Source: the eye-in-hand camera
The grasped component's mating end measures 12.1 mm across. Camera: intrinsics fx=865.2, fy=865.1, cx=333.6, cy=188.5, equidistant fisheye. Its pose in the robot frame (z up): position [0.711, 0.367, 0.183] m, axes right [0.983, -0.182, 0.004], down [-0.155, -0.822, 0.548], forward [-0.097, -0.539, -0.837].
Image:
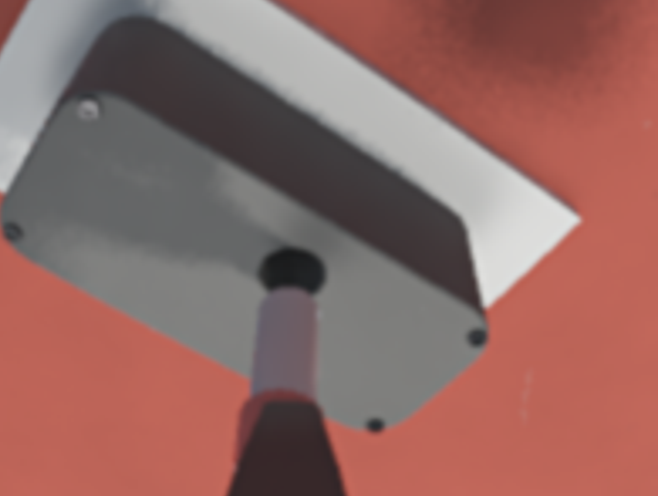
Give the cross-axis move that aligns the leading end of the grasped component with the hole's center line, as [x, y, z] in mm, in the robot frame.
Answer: [0.2, -0.1, 0.0]

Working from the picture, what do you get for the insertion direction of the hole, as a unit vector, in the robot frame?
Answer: [0.00, 0.00, -1.00]
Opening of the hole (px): [292, 275]
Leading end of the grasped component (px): [289, 308]
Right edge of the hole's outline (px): [325, 277]
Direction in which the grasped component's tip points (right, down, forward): [0.01, -0.55, 0.83]
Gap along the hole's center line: 10.7 mm
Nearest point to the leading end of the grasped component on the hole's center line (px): [290, 309]
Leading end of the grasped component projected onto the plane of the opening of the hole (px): [291, 274]
